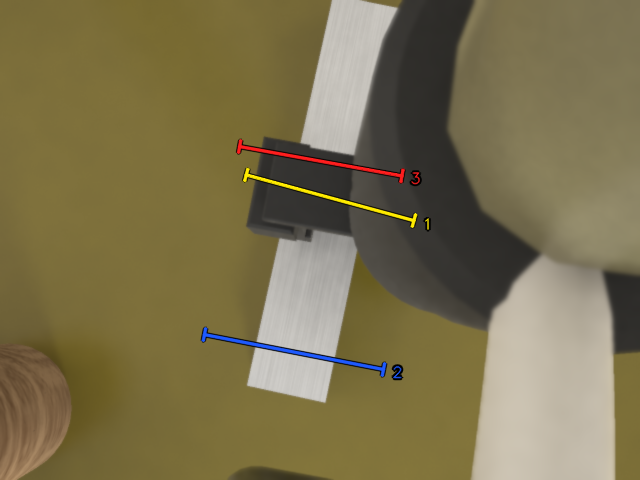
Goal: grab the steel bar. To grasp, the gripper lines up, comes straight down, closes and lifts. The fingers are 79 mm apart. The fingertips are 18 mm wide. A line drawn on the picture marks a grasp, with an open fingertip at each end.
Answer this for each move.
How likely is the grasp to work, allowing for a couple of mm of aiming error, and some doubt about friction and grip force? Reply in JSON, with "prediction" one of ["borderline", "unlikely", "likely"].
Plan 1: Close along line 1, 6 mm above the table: {"prediction": "likely"}
